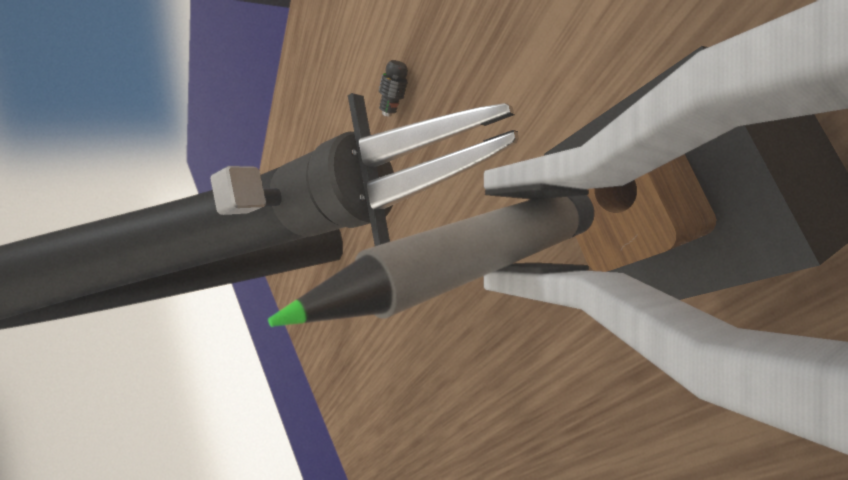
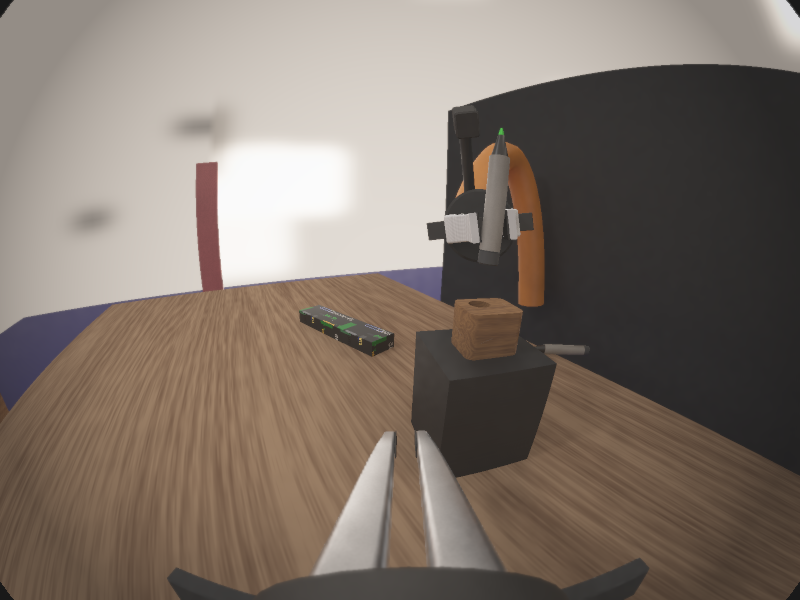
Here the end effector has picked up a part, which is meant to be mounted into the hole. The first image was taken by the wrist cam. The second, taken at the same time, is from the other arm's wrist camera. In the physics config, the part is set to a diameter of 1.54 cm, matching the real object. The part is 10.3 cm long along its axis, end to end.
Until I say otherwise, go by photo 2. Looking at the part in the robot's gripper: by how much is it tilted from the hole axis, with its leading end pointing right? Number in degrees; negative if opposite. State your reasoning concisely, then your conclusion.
Leading end at x=487, y=264
50 mm back along its center line: x=496, y=196
If it were straight, that would be at x=492, y=196
The difference has a component of 4.0 px right
At about 1.38 px/mm, that's 4.0 / 1.38 = 2.9 mm
Its rear end leans asin(2.9 / 50) = 3° that way, so its leading end points left
So: -3
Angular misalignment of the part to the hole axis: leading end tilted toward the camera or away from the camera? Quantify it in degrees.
Toward, 3°
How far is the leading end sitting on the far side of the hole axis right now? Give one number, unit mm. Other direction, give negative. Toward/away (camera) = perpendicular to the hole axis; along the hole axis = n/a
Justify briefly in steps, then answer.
Photo 2: leading end at x=487, y=264, hole at x=479, y=304
Photo 1: leading end at x=573, y=210, hole at x=615, y=190
Let g be the gap along the axis, d the offset away from photo 2's camera, and s the offset to the right in photo 2
s ≈ 3.2 mm
In photo 2 it looks 29.5 mm out along the axis: 0.96 g + 0.29 d = 29.5
In photo 1 it looks 13.2 mm out along the axis: 0.5 g - 0.84 d + 0.21 s = 13.2
Solving: g = 29.9 mm, d = 2.9 mm
So: 2.9
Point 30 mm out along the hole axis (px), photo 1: x=566, y=200
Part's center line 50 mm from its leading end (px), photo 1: x=469, y=249
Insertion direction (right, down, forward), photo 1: [0.79, -0.17, 0.59]
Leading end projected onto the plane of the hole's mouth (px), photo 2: x=483, y=303
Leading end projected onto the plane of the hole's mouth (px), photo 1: x=622, y=199
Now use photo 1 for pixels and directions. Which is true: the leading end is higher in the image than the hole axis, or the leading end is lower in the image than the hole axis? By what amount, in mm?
Lower, 3.9 mm
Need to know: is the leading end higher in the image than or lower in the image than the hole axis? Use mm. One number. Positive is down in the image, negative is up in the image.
3.9
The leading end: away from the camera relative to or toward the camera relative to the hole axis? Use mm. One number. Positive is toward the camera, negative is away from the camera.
1.9
